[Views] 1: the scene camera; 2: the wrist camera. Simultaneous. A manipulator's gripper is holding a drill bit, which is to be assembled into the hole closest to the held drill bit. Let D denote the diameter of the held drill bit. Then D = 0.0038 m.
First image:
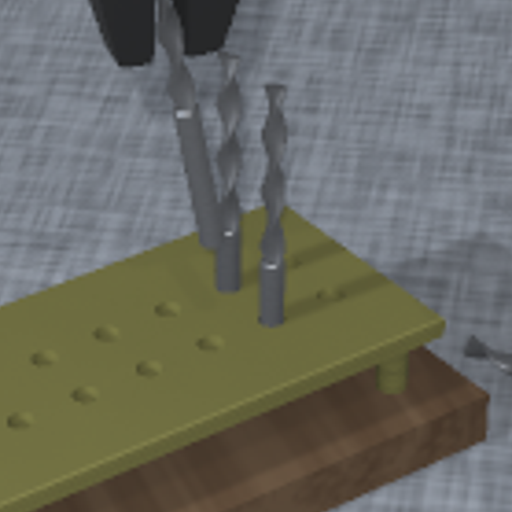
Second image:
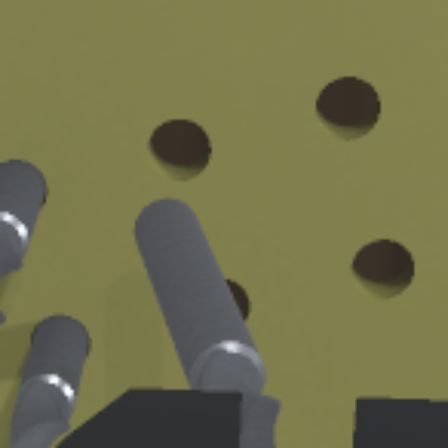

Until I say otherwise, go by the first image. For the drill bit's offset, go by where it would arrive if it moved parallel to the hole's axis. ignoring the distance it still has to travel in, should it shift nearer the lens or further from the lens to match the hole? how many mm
further from the lens, 1 mm
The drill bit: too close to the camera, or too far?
Too close
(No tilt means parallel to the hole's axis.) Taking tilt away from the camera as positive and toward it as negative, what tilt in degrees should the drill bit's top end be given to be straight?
+4°
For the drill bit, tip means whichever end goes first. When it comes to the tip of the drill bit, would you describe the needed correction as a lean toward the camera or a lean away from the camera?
Toward
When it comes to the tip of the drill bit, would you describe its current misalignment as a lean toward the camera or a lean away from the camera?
Away
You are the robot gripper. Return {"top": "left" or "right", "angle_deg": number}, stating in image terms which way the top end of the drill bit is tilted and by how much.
{"top": "left", "angle_deg": 9}
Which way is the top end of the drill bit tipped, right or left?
It's tipped left.
